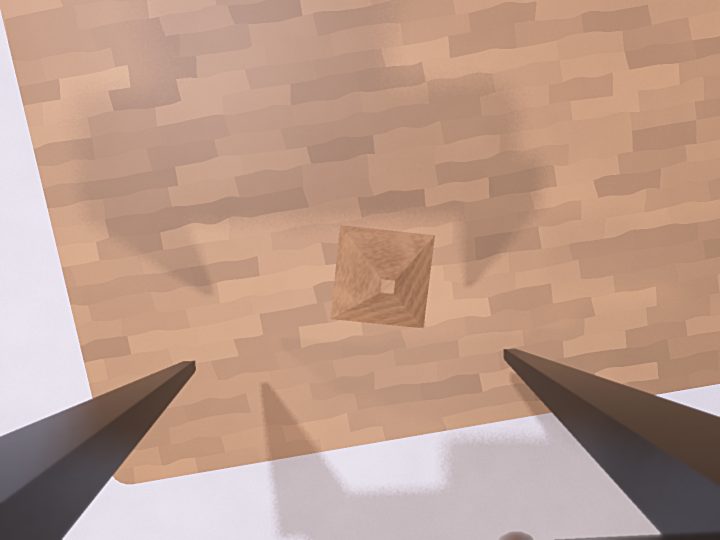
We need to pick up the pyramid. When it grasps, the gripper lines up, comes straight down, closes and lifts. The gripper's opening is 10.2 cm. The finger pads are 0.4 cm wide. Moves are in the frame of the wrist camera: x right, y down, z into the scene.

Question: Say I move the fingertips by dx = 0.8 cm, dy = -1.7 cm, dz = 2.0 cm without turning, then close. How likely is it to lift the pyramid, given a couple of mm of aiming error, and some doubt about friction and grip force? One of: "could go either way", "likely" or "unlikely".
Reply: unlikely

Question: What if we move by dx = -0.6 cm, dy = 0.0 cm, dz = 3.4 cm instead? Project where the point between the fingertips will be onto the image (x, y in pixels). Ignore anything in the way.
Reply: (336, 343)

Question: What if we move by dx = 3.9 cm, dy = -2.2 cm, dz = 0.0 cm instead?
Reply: (467, 292)
